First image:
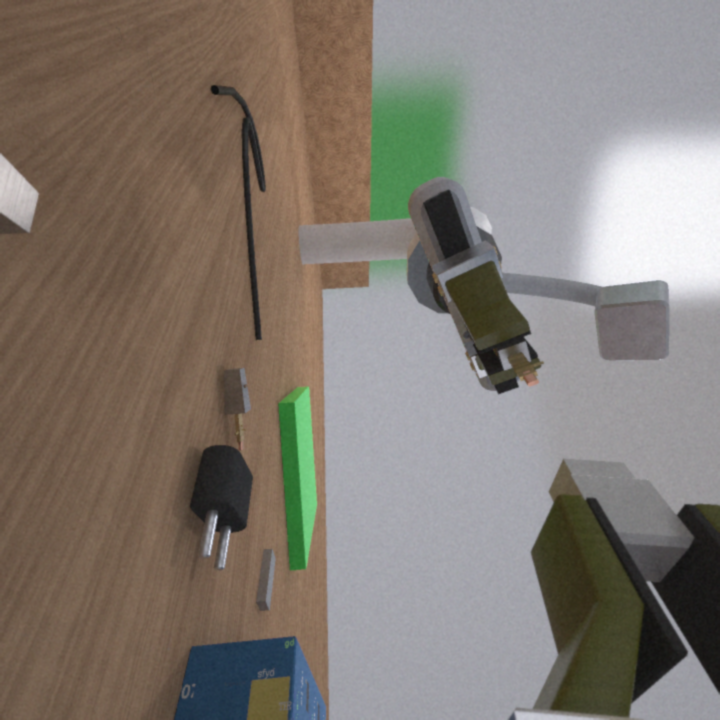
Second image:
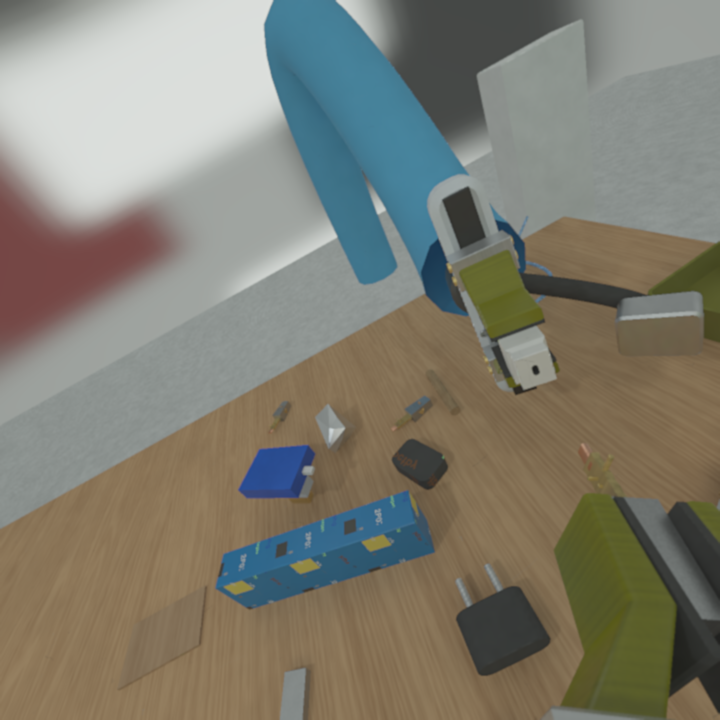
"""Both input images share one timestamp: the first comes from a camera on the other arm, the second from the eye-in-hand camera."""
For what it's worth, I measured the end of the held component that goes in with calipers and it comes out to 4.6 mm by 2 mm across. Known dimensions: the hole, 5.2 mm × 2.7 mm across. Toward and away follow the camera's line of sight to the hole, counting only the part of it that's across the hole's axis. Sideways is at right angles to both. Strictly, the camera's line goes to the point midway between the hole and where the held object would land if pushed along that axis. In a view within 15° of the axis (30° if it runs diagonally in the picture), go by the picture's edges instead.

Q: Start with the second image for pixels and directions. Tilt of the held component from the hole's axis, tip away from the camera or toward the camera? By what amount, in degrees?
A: toward, 1.8°
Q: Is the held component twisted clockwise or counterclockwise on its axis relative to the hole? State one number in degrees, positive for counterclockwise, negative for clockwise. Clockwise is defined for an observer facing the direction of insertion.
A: -26.6
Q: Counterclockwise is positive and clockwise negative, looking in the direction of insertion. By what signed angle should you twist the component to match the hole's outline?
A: +26.6°
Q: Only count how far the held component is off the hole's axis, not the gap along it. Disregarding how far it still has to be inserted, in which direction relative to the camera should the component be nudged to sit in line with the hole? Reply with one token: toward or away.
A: away
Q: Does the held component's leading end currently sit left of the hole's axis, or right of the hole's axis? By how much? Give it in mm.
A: left, 0.6 mm
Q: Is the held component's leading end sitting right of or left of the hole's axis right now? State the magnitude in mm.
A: left, 0.6 mm
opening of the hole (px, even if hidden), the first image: (583, 476)
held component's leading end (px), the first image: (533, 383)
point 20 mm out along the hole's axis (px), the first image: (554, 427)
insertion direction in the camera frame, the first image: [-0.06, 0.51, -0.86]
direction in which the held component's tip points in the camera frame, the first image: [-0.03, 0.51, -0.86]
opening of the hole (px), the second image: (535, 370)
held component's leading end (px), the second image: (582, 448)
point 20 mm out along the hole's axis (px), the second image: (554, 399)
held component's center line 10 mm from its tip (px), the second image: (599, 476)
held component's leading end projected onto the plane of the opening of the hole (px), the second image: (530, 365)
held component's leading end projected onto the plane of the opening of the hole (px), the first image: (594, 480)
